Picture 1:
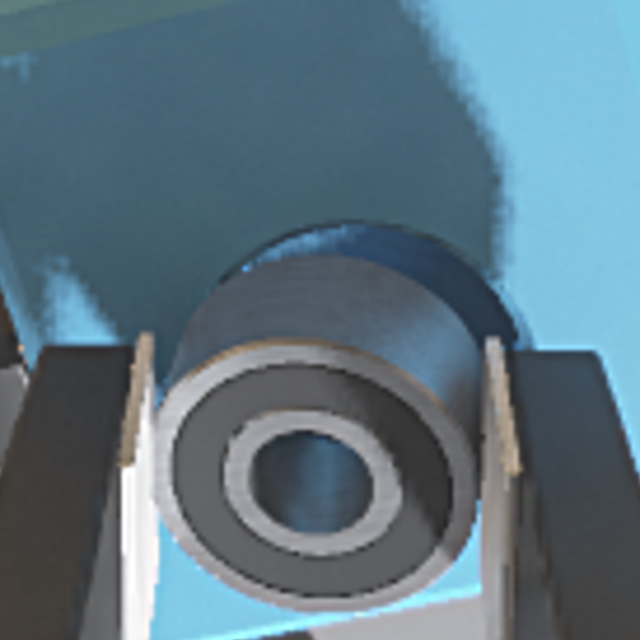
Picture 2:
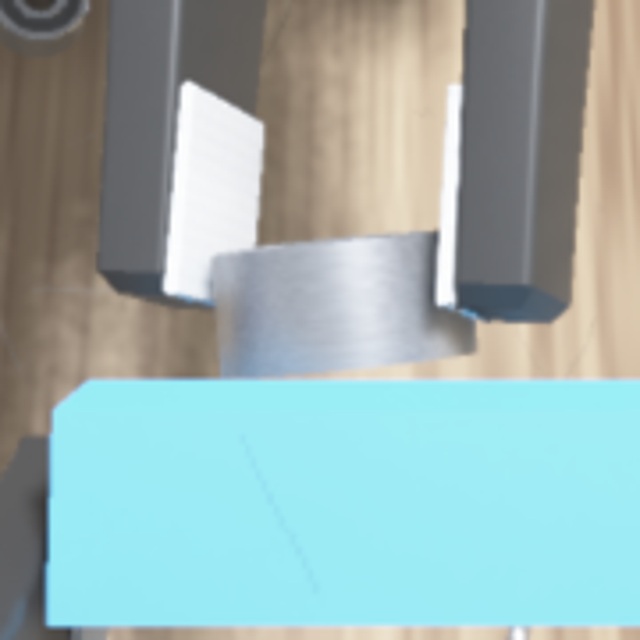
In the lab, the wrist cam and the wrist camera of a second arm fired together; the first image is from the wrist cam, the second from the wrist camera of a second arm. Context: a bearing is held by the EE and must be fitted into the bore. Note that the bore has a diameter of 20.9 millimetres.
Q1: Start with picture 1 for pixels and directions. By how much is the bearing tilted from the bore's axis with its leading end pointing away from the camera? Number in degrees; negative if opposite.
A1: -5

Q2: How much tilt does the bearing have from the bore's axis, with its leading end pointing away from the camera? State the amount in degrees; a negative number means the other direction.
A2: -5

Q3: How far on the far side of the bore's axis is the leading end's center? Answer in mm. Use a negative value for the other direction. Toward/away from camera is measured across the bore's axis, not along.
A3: 0.2

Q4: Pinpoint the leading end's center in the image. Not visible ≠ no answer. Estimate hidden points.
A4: (331, 390)

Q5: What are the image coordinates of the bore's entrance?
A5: (361, 381)

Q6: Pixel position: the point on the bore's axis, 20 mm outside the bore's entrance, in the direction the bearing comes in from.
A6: (347, 565)

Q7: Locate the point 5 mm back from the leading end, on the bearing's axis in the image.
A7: (320, 438)

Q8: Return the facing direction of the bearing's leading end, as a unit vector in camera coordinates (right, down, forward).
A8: [0.17, -0.40, 0.90]

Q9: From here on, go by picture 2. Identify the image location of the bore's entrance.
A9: (372, 381)

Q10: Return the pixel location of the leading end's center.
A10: (350, 364)

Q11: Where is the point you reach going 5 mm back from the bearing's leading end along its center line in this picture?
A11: (343, 300)

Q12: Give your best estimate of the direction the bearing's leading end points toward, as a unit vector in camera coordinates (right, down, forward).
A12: [0.10, 0.99, -0.09]

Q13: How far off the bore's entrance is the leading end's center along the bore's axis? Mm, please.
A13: 1.3 mm

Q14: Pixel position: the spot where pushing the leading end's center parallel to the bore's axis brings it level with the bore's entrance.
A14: (350, 381)

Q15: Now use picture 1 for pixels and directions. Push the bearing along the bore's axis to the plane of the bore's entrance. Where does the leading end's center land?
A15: (332, 380)
